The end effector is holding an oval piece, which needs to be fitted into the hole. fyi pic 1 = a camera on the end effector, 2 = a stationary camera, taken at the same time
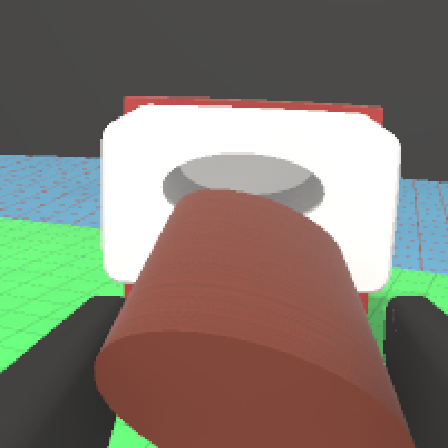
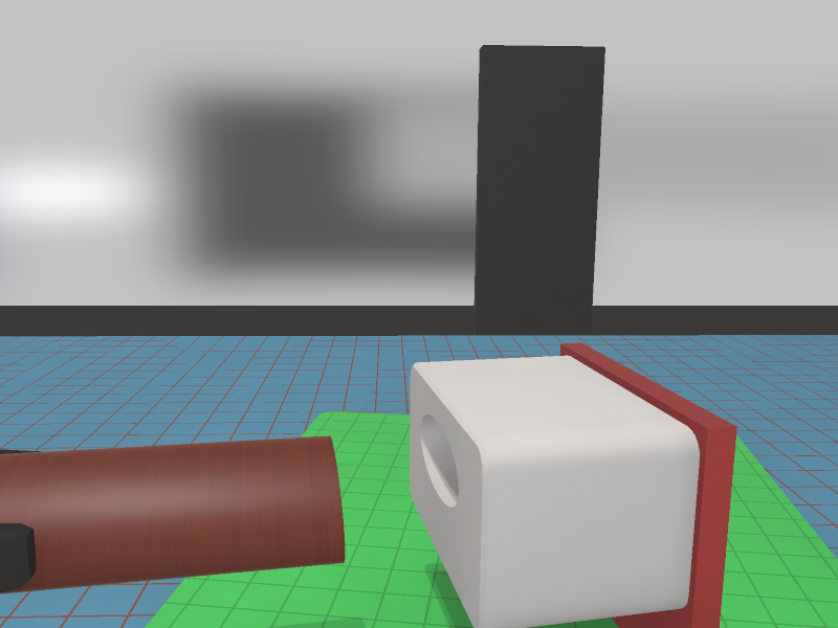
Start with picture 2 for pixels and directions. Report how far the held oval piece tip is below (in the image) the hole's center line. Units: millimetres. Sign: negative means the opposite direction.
7.2

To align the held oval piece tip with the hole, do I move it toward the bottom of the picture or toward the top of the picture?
Up

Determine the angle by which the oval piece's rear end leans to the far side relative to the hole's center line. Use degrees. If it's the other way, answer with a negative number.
0

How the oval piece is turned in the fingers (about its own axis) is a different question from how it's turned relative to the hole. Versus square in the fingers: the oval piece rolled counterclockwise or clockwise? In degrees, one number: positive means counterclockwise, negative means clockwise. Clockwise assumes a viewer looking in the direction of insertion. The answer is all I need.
-21

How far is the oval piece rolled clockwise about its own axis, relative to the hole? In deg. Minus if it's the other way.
18

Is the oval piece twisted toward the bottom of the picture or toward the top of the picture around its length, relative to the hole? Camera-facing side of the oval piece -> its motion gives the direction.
Down

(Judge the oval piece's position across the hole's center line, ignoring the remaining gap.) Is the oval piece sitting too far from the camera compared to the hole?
No

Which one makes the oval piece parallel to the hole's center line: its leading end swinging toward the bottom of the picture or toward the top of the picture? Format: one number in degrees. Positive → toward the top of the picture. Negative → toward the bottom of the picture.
0

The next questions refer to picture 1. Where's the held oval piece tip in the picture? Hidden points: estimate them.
[259, 237]

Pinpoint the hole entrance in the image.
[243, 190]

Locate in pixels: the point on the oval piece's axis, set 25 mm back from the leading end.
[259, 266]

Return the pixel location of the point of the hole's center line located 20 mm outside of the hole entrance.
[241, 205]

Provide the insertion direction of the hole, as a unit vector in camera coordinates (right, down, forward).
[0.00, -0.33, 0.94]

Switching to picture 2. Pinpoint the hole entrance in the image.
[437, 458]

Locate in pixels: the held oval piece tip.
[336, 494]

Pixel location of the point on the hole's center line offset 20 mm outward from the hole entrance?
[361, 463]

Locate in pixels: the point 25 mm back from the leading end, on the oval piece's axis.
[233, 502]

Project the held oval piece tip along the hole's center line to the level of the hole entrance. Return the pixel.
[441, 486]

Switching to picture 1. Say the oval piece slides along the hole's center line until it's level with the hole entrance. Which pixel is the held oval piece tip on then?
[259, 212]
